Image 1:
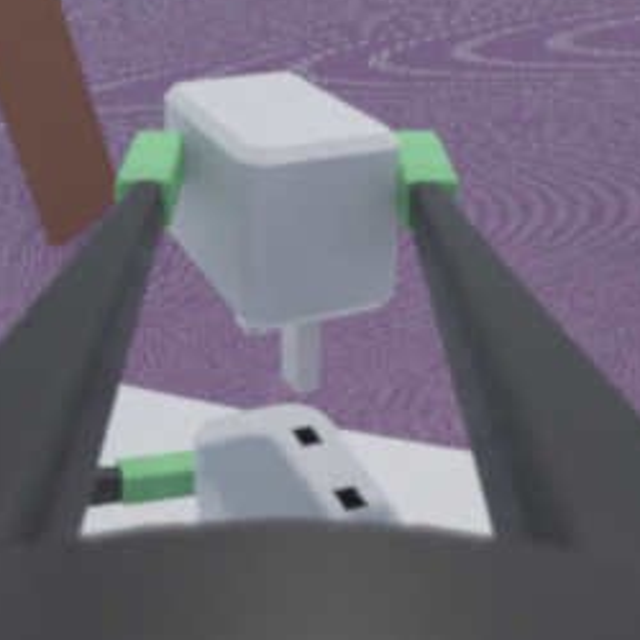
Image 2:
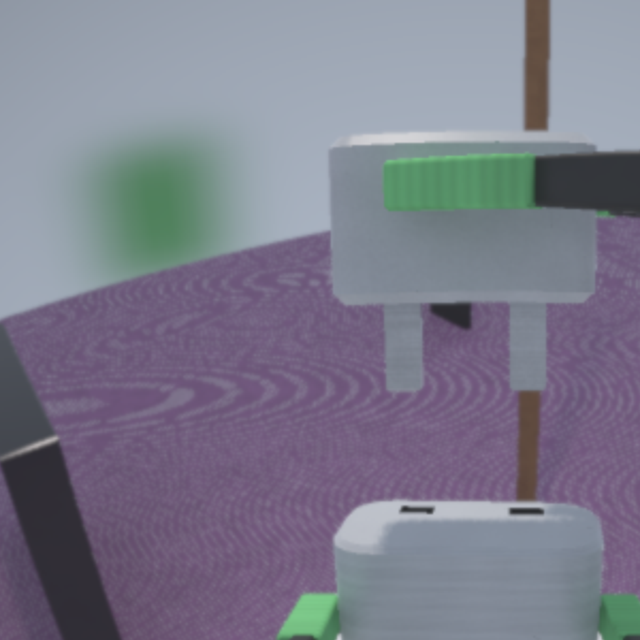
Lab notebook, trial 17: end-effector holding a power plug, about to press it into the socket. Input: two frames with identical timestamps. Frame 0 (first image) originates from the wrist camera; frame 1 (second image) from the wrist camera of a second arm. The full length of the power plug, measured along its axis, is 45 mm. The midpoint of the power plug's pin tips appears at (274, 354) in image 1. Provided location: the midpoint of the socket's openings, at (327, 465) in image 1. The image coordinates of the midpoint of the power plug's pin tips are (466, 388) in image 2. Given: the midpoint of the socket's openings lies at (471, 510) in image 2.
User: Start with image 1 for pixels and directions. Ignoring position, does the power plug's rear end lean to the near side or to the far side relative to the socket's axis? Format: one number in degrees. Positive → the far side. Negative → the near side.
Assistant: 0
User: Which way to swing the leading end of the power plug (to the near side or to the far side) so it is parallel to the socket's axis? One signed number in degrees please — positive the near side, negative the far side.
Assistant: 0
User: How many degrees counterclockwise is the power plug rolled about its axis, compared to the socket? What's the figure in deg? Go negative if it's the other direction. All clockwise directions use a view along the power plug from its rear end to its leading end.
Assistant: 3
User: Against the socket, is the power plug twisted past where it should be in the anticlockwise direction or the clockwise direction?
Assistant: anticlockwise
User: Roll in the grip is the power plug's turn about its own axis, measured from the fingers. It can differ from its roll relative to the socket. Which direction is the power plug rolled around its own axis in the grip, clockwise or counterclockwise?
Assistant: Counterclockwise
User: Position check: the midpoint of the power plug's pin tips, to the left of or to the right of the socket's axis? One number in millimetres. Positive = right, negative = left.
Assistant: -9.8
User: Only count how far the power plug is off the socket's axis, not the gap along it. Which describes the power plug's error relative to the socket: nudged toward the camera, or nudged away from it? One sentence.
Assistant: It's nudged toward the camera.
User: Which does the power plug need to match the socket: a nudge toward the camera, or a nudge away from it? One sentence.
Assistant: It needs a nudge away from the camera.
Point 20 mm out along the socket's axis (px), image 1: (329, 376)
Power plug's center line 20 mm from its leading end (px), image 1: (274, 250)
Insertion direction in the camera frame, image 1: [-0.01, 0.95, 0.31]
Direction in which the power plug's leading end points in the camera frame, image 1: [-0.01, 0.95, 0.31]
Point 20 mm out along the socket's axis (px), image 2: (470, 413)
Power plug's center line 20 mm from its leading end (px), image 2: (465, 278)
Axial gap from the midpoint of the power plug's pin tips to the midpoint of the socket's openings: 26.7 mm
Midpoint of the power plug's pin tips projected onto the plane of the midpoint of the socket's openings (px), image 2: (467, 527)
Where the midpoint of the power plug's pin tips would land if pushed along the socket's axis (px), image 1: (275, 477)
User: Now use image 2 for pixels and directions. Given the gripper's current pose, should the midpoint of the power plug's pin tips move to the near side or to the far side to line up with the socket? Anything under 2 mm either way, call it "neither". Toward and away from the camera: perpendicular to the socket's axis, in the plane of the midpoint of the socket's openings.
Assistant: Far side
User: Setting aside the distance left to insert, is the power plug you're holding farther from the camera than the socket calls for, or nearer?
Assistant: Nearer
